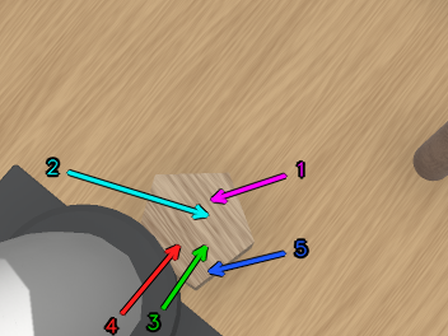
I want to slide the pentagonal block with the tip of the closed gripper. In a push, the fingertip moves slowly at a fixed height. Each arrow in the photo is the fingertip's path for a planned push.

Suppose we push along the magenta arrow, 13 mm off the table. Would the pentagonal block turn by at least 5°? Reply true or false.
true
